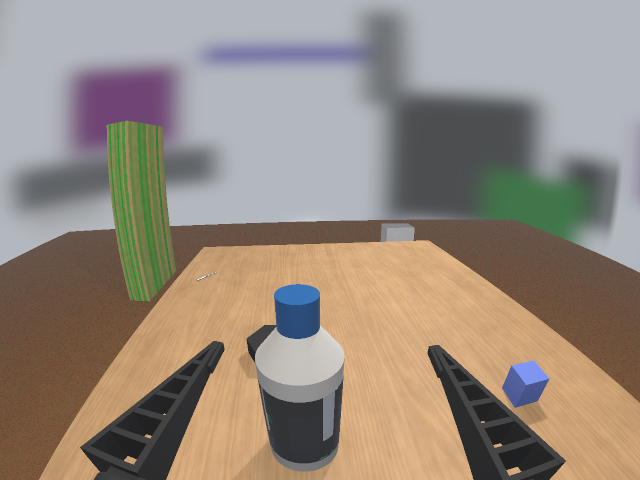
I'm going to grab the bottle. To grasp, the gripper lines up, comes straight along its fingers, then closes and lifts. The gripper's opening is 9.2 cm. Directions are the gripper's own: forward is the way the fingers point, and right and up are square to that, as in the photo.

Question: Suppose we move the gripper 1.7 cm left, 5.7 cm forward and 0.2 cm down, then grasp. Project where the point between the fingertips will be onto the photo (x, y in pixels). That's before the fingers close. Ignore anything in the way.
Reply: [299, 296]

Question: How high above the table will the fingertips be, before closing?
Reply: 15.5 cm

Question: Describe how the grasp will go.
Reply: It's held firmly, and lifts cleanly.
